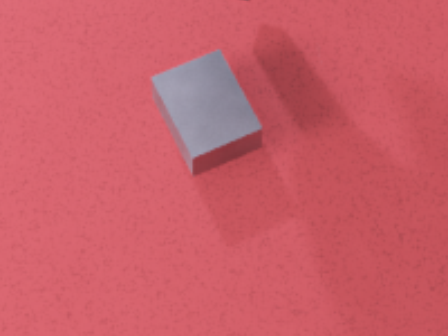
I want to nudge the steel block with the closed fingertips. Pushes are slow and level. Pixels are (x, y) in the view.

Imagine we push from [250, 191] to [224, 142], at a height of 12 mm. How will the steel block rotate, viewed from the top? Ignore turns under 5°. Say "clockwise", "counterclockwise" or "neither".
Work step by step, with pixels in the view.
In the view, it goes mostly up.
The center of mass is at [206, 112].
The push's line passes through the center of mass.
Pushing up, through the center of mass, slides it with almost no turn.
Answer: neither
